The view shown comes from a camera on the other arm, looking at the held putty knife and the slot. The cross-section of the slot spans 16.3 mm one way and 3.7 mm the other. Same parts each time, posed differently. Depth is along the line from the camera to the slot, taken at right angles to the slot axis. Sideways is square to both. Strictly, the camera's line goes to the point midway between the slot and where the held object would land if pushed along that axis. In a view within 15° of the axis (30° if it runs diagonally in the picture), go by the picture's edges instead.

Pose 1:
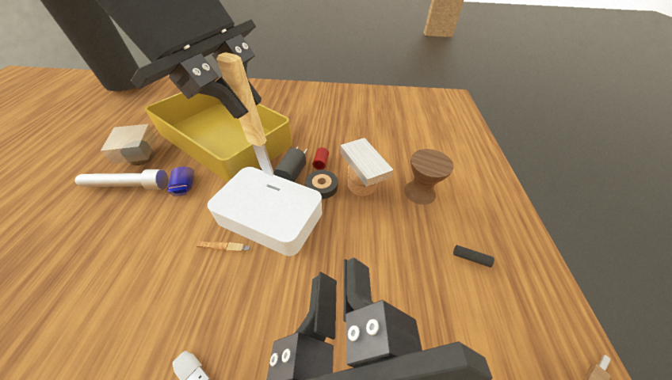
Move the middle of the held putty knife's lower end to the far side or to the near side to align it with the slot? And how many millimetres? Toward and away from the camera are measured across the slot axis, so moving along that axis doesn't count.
Far side, 2 mm
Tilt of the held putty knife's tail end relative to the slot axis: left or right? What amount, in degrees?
Left, 3°
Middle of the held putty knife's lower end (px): [268, 174]
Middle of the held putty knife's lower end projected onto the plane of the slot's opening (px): [272, 189]
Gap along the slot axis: 22 mm

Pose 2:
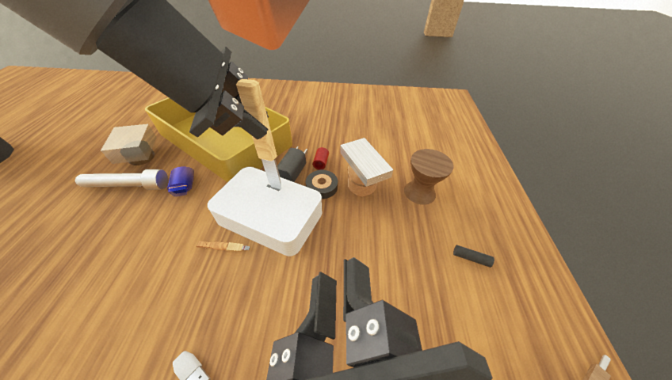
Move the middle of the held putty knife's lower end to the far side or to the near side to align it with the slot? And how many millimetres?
Far side, 3 mm
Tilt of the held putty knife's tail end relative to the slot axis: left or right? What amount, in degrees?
Left, 1°
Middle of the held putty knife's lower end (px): [276, 187]
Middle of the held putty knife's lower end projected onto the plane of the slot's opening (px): [276, 188]
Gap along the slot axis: 1 mm

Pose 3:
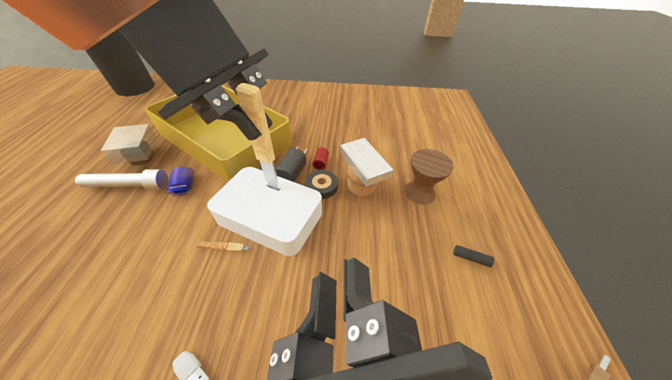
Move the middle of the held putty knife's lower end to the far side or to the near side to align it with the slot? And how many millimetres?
0 mm
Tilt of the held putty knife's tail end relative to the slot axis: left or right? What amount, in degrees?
0°
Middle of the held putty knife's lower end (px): [273, 186]
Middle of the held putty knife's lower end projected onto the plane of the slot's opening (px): [273, 187]
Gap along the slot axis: 1 mm

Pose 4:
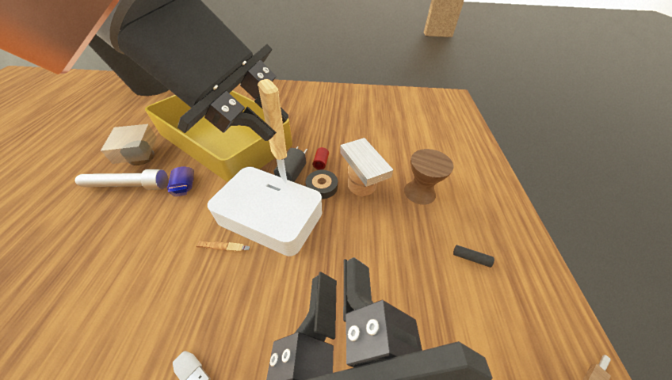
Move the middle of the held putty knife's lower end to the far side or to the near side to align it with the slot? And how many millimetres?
Near side, 3 mm
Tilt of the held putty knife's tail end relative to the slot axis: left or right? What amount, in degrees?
Right, 1°
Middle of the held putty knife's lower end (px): [283, 179]
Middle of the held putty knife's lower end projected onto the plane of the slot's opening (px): [284, 182]
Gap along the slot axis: 5 mm

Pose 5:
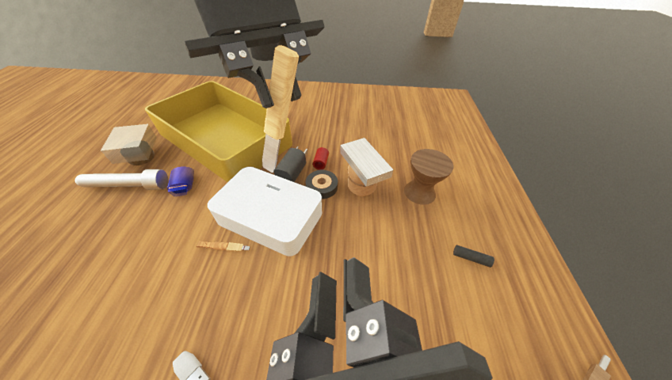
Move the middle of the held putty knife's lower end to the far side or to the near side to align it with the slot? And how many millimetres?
Far side, 2 mm
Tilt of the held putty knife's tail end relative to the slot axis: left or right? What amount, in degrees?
Right, 18°
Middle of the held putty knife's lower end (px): [267, 169]
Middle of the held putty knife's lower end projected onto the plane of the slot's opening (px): [272, 188]
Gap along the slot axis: 27 mm

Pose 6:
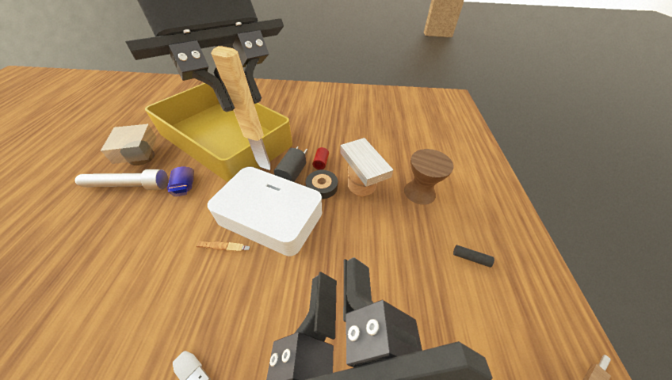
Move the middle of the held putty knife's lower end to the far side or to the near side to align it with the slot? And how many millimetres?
Near side, 3 mm
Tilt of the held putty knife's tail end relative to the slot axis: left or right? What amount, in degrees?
Left, 3°
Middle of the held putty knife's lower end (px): [265, 167]
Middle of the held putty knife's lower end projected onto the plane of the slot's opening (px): [270, 186]
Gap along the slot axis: 27 mm

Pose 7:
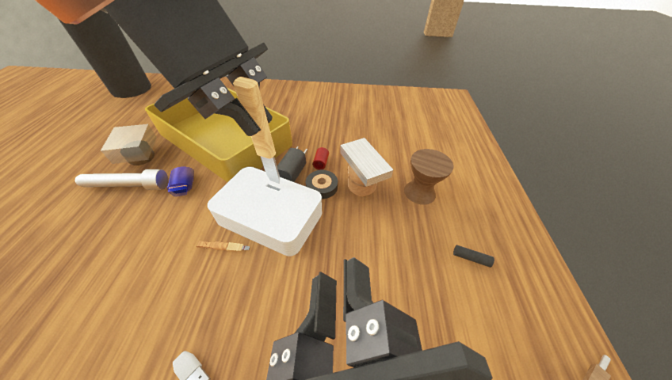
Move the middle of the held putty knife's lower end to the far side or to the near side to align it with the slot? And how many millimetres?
Near side, 1 mm
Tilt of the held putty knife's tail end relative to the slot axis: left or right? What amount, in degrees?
Left, 2°
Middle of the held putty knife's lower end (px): [274, 181]
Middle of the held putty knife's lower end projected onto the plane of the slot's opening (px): [275, 186]
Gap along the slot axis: 7 mm

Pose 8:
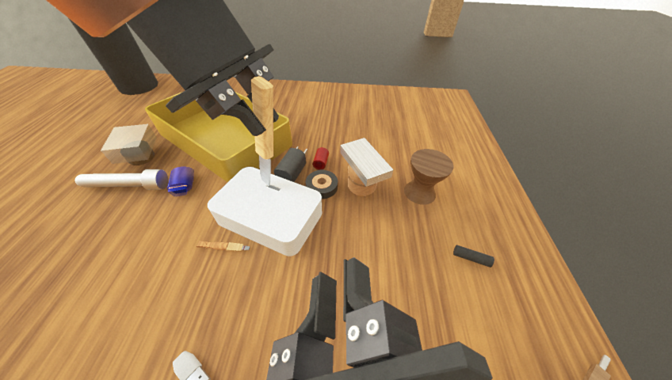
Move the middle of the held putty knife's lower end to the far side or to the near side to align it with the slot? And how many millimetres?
Near side, 4 mm
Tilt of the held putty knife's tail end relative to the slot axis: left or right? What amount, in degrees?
Right, 9°
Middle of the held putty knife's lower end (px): [265, 182]
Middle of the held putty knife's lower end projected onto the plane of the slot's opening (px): [266, 185]
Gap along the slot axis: 5 mm
